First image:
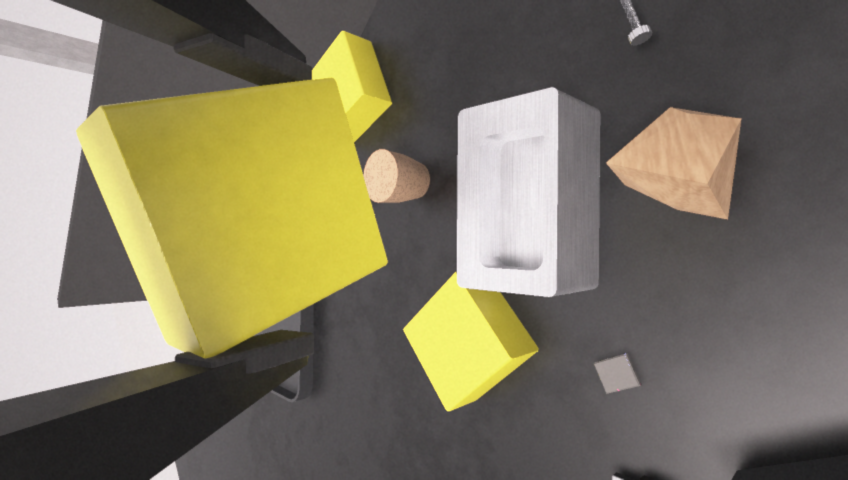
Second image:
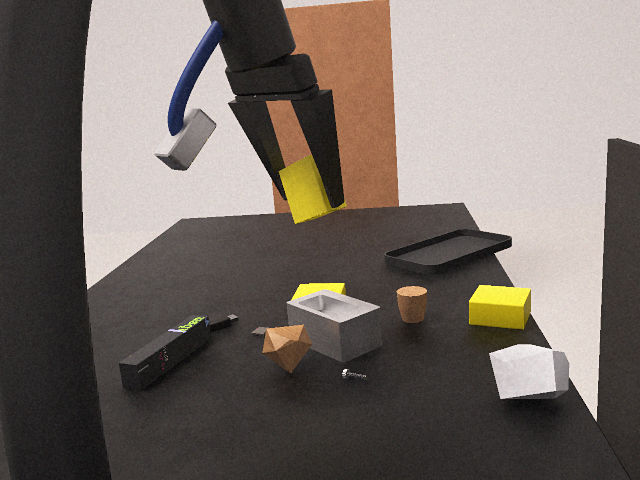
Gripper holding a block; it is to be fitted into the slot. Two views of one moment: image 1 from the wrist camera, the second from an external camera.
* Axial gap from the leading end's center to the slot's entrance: 97.8 mm
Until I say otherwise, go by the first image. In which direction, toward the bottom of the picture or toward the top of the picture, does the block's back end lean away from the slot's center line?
Down
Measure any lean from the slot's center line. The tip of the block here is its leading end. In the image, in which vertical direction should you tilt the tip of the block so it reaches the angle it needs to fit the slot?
Down
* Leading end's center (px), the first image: (335, 180)
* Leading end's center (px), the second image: (320, 215)
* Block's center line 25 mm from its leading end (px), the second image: (313, 192)
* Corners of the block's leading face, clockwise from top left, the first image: (284, 98), (335, 75), (389, 265), (336, 263)
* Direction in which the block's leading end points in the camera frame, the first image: [0.65, -0.34, 0.68]
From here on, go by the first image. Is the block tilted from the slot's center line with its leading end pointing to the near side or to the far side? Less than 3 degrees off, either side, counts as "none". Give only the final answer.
Far side
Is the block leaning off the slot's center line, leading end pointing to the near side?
No
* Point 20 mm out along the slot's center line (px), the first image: (483, 197)
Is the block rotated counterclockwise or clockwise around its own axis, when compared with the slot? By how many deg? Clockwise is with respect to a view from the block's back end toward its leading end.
1 degree counterclockwise
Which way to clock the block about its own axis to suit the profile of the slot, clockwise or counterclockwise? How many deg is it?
1 degree clockwise
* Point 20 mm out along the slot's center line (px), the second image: (326, 287)
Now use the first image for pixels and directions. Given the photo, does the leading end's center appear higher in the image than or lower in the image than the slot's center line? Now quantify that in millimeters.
0.3 mm higher
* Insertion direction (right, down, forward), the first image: [0.70, 0.00, 0.71]
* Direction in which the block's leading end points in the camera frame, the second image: [0.30, 0.95, 0.00]
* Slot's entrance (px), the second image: (327, 305)
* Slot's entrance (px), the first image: (509, 200)
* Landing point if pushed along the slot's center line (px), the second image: (327, 305)
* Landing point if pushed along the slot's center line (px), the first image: (510, 199)
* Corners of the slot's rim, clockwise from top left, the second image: (296, 303), (321, 294), (360, 307), (334, 317)
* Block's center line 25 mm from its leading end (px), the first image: (265, 202)
